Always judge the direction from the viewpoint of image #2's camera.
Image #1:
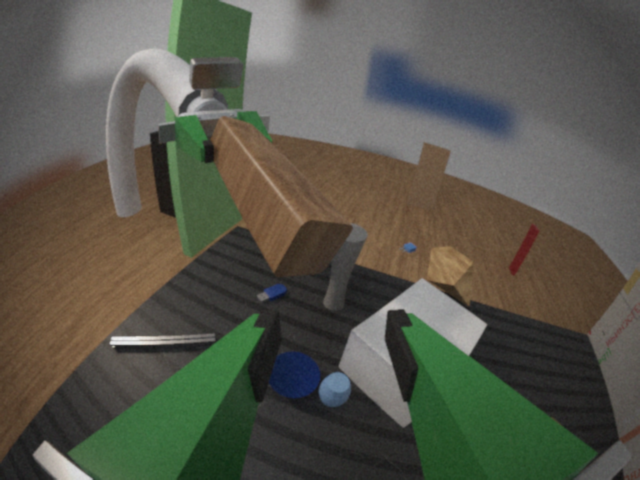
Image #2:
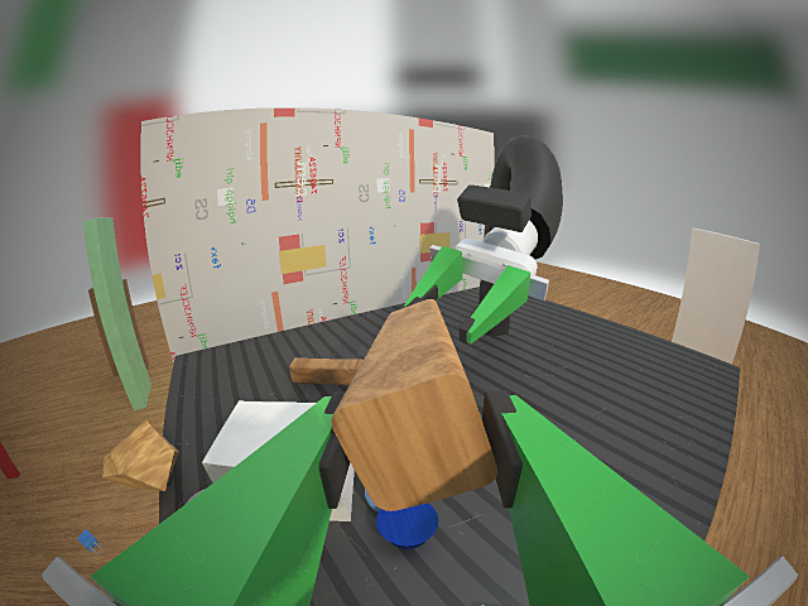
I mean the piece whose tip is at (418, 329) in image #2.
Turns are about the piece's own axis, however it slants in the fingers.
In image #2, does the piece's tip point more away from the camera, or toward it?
Away
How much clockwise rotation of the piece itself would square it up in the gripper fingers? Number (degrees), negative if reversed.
19.7
